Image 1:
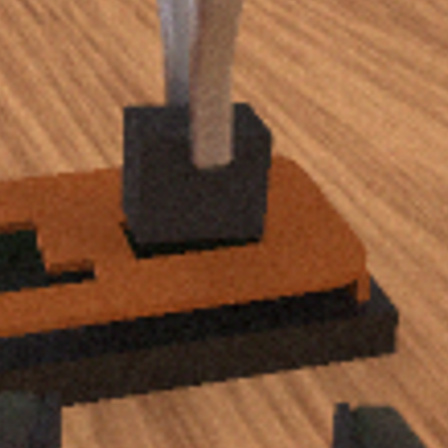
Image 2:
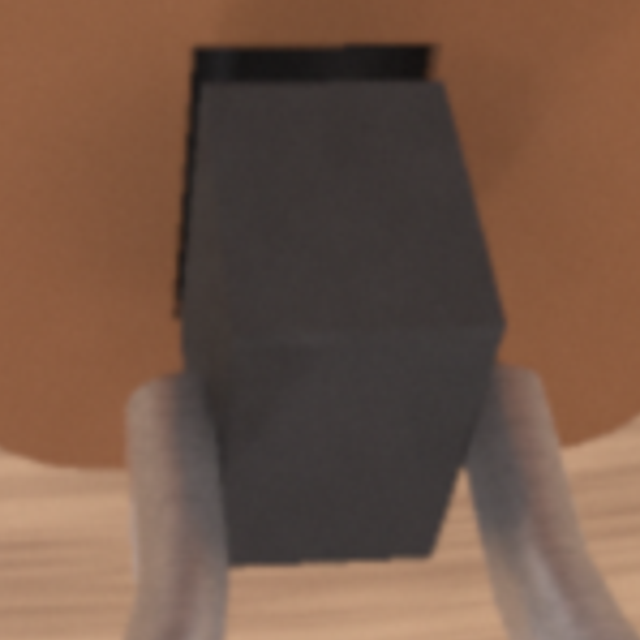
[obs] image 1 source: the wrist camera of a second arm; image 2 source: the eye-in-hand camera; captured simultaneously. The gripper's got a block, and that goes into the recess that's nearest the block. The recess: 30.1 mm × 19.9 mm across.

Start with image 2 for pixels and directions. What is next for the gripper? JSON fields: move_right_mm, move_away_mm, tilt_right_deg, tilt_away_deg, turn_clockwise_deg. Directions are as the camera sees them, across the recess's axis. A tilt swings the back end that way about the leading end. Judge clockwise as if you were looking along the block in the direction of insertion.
{"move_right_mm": 0.0, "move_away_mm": -0.1, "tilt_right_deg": 1, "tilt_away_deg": -4, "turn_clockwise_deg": 0}
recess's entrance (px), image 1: (191, 231)
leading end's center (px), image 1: (191, 223)
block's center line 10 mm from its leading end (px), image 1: (193, 183)
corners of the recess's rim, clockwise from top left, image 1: (118, 221), (242, 205), (266, 242), (135, 260)
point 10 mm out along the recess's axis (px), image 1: (190, 192)
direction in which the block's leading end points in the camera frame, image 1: [-0.07, 0.88, 0.46]
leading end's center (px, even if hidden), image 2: (303, 208)
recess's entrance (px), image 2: (300, 189)
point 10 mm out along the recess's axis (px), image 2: (316, 273)
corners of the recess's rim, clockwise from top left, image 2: (191, 46), (441, 42), (393, 313), (171, 319)
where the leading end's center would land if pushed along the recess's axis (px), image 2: (300, 190)
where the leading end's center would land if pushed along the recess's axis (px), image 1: (191, 231)
